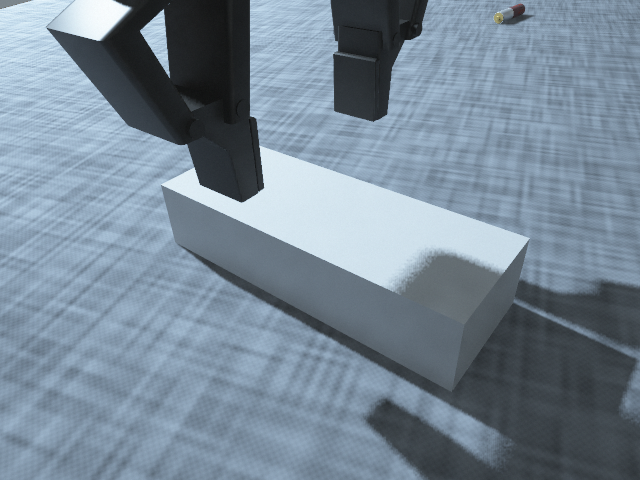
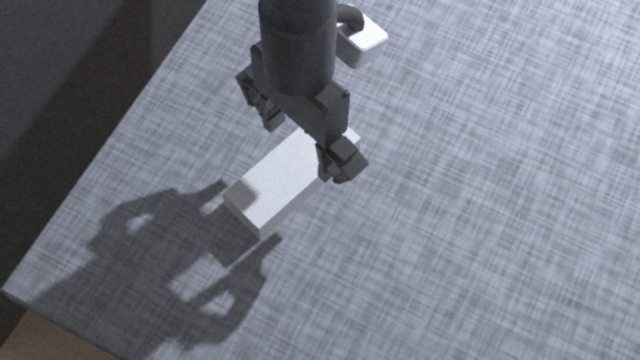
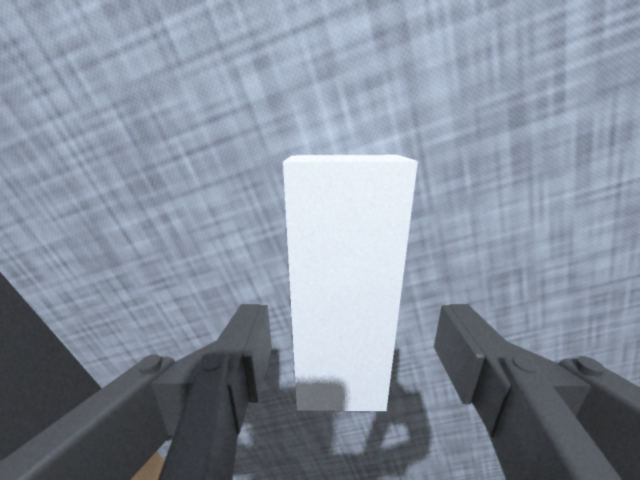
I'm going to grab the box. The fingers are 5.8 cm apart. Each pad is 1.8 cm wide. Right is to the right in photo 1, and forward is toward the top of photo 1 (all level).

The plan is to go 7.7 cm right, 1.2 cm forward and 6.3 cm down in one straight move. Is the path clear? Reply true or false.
false
